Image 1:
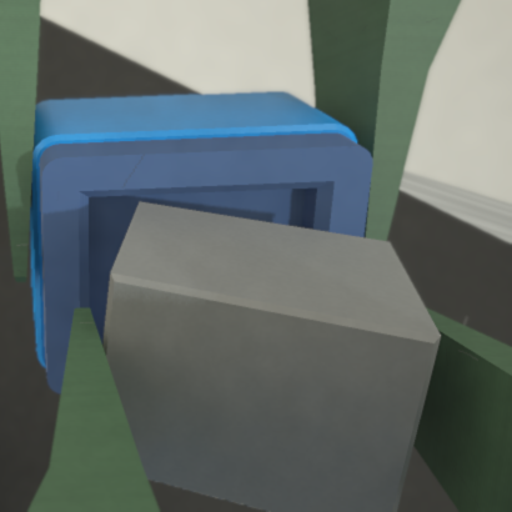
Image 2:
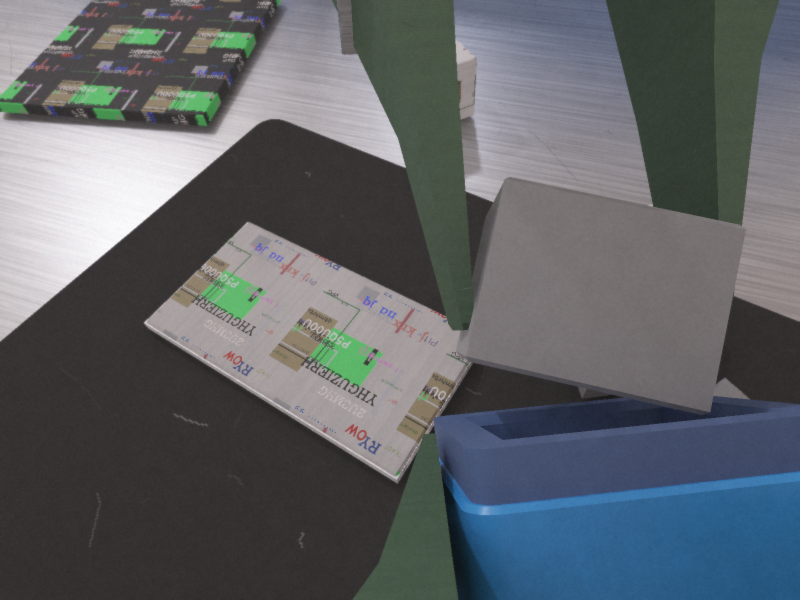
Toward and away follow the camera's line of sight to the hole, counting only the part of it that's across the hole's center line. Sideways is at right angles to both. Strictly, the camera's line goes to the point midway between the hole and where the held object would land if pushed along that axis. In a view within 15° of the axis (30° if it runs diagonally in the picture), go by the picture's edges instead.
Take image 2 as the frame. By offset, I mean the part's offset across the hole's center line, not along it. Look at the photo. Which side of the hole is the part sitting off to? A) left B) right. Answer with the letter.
A
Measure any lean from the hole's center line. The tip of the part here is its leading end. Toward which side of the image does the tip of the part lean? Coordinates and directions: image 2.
Left
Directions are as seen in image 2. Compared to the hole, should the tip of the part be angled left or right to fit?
Right.
